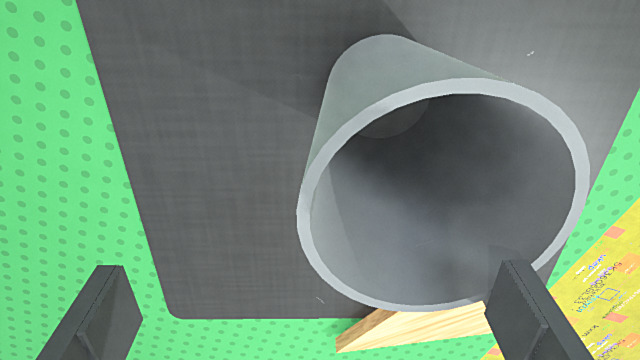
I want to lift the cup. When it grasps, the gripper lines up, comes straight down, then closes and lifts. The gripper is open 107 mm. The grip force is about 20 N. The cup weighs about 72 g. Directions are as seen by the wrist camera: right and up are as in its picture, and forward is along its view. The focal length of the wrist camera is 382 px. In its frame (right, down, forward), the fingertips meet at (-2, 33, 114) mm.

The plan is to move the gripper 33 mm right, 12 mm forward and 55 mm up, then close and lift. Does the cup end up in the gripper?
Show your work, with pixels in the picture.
Open fingertips: (251, 115) and (574, 112)
Their height above the table: 66 mm
Way in: clear.
The fingers overlap it by 36 mm from their tips.
Width at the pads: 73 mm
Once gripped, the pads press on it about 10° from head-on.
Weight: about 72 g
Center of mass: (400, 134), 16 mm horizontally from the middle of where it's gripped
The pads can hold that.
Answer: Yes.

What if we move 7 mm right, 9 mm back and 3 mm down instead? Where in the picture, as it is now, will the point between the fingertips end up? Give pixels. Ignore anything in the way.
(339, 309)
